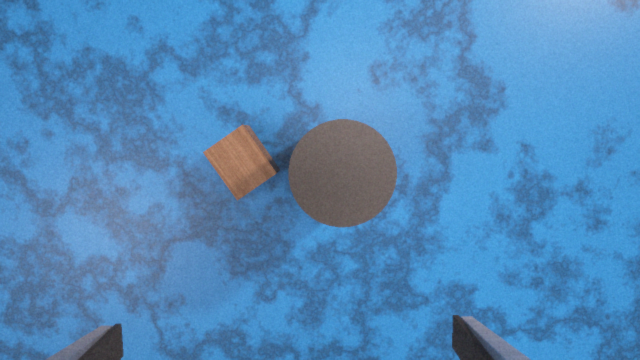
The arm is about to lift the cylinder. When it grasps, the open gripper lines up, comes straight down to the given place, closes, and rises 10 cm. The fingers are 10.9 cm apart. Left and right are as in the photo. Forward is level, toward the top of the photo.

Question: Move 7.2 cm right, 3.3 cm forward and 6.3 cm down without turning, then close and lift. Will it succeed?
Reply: No

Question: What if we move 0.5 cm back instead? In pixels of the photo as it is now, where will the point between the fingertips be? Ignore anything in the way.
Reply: (288, 349)

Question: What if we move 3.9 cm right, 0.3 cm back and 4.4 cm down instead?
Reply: (384, 295)
